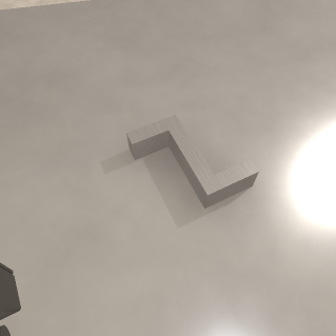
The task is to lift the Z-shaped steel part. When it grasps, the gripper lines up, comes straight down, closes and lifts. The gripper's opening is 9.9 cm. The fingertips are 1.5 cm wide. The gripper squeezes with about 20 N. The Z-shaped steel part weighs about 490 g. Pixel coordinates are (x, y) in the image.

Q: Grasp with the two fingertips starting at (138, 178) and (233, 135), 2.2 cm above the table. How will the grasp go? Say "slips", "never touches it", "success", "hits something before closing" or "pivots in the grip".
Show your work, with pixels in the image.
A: Way in: clear.
The fingers overlap it by 0.6 cm from their tips.
Width at the pads: 1.4 cm
Once gripped, the pads press on it head-on.
Weight: about 490 g
Center of mass: (189, 159), 0.0 cm horizontally from the middle of where it's gripped
The pads can hold that.
Answer: success
